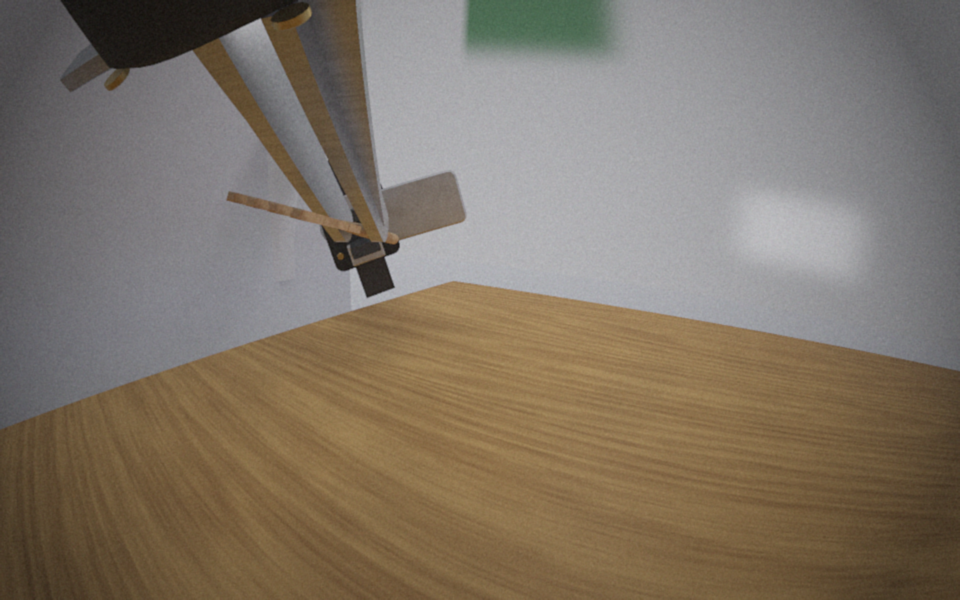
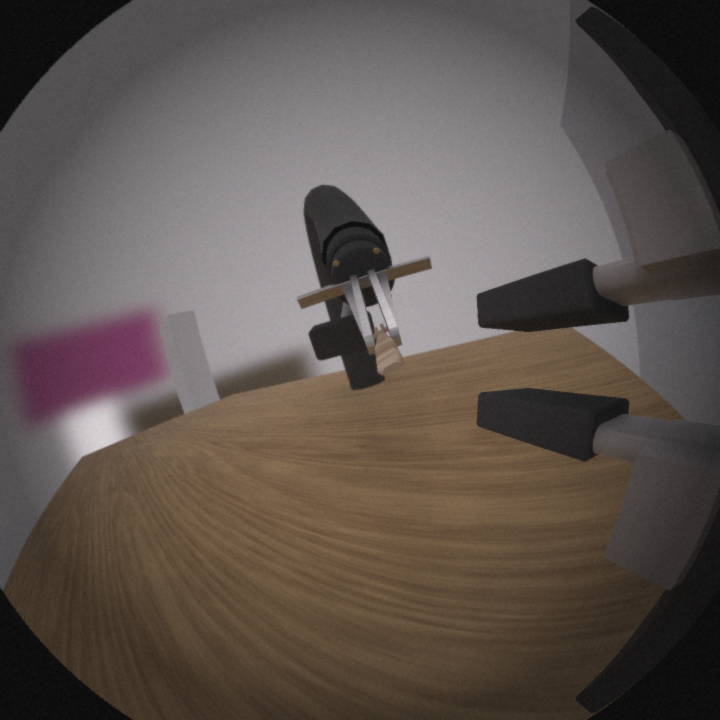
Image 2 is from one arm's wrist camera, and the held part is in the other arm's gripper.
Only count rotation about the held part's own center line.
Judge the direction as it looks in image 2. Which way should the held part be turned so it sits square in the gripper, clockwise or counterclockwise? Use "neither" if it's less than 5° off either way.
clockwise
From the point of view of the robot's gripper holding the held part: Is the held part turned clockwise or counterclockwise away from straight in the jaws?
clockwise
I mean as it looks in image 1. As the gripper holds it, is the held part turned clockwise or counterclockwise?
clockwise
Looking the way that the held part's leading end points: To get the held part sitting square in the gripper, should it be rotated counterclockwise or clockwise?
counterclockwise
